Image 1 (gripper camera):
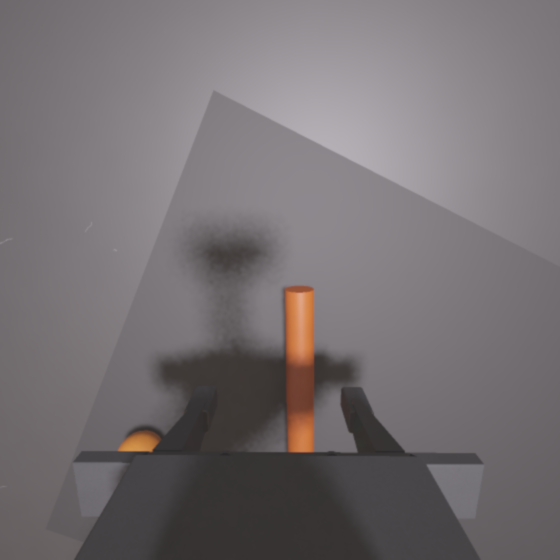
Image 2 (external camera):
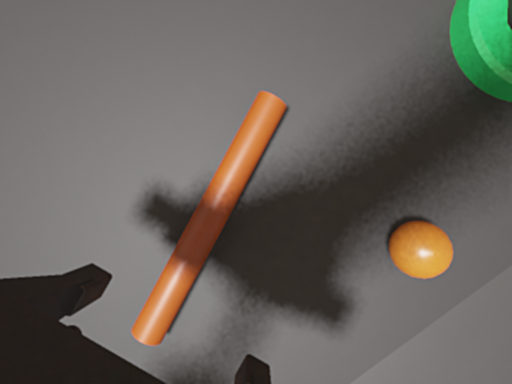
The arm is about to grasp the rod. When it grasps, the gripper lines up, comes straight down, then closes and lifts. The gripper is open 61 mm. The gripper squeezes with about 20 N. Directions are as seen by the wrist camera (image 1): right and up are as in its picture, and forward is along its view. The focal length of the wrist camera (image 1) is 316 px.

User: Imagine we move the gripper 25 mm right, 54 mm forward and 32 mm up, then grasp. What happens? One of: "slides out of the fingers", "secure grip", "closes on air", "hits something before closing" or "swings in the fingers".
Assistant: secure grip

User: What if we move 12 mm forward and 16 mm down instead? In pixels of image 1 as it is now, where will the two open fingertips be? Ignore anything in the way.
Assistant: [222, 416] and [336, 417]

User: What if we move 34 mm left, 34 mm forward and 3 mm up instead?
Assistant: [171, 370] and [272, 370]
